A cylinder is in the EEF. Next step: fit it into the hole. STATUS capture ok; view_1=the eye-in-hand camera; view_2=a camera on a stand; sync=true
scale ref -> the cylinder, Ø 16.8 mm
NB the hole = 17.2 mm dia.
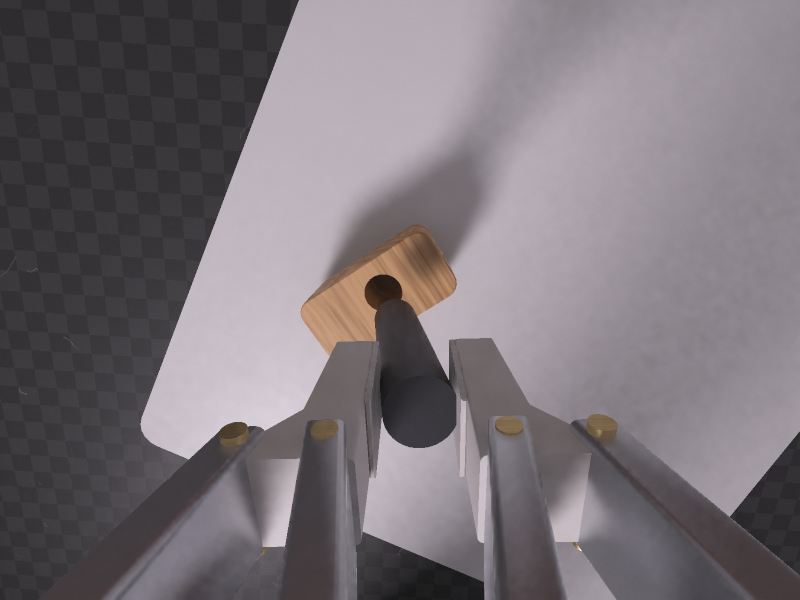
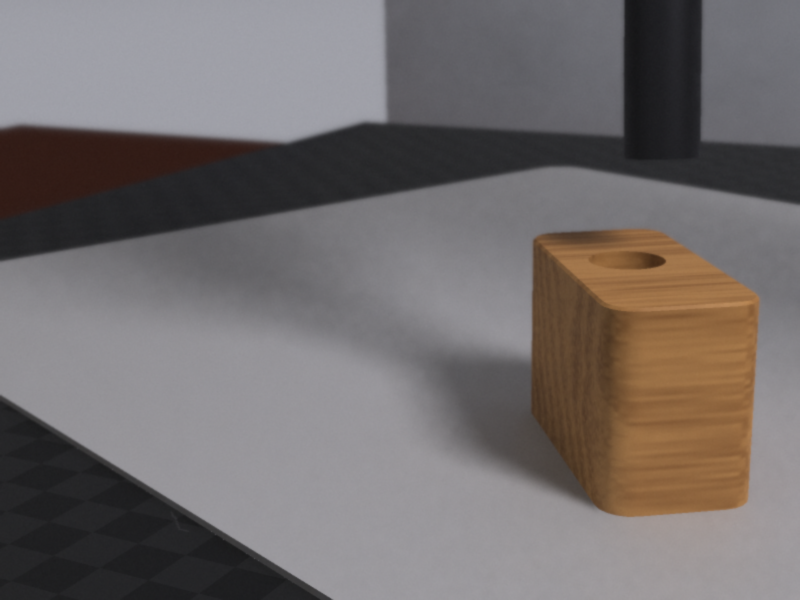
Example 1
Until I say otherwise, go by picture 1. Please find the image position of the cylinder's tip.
[395, 319]
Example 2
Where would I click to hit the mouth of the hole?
[383, 293]
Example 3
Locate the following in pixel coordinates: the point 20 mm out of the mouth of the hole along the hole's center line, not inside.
[380, 304]
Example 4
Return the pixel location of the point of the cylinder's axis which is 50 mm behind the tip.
[406, 360]
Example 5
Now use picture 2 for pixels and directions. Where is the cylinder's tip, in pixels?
[661, 157]
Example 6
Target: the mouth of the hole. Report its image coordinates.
[627, 260]
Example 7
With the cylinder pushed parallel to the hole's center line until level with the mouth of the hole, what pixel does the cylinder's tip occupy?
[658, 256]
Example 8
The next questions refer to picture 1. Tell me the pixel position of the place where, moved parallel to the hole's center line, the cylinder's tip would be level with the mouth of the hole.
[397, 305]
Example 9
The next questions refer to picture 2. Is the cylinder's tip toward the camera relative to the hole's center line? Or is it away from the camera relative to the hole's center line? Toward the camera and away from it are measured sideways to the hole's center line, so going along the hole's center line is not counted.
away
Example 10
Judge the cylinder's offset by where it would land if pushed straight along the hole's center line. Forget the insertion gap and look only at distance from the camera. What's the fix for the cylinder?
Move it toward the camera.
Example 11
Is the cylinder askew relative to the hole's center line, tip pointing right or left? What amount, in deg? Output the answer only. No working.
right, 2 degrees
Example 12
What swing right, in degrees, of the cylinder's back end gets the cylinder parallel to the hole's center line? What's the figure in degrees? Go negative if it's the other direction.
+2
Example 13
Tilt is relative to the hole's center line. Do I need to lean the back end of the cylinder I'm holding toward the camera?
Yes.
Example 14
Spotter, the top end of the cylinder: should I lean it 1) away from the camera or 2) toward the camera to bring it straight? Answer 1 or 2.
2
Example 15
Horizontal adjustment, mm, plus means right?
-6.9 mm
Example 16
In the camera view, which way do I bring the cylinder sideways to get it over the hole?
To the left
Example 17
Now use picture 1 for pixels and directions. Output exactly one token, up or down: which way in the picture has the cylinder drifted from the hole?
down
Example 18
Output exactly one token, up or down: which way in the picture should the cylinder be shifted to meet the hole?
up
